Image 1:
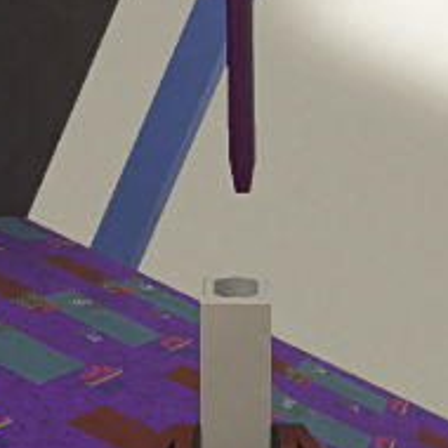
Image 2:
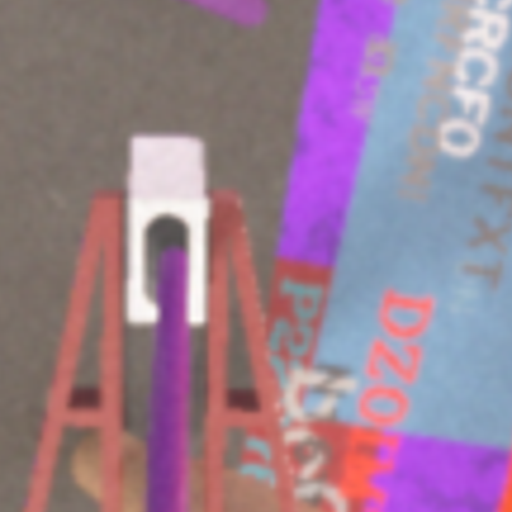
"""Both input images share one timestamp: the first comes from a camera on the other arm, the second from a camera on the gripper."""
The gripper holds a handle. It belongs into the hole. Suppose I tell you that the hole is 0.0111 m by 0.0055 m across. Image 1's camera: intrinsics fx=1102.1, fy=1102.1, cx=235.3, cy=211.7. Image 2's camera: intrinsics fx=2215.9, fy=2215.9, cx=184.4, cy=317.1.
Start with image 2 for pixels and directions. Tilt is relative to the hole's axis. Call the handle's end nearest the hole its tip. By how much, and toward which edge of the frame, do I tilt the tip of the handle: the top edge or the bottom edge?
4° toward the bottom edge
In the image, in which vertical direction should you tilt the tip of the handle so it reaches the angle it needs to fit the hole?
Down
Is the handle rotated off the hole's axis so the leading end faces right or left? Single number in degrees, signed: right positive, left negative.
1
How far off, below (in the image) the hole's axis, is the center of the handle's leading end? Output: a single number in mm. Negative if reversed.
-1
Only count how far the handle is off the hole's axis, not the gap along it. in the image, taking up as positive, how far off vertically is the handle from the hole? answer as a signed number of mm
+1 mm
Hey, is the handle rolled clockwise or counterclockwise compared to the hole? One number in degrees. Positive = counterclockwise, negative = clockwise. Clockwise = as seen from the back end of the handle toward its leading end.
1
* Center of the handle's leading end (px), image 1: (242, 188)
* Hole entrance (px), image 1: (235, 287)
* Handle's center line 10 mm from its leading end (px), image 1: (241, 106)
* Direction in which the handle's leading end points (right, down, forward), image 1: [0.02, 0.98, 0.22]
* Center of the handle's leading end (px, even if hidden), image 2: (174, 276)
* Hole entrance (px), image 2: (166, 261)
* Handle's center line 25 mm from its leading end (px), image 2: (171, 359)
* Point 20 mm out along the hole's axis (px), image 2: (167, 308)
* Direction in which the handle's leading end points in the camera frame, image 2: [0.01, -0.33, 0.95]
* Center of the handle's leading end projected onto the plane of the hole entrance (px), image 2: (174, 249)
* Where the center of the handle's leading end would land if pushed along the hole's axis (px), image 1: (242, 284)
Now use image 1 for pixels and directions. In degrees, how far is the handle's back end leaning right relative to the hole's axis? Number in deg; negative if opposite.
-1
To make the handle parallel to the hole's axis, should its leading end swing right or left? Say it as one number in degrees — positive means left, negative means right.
1
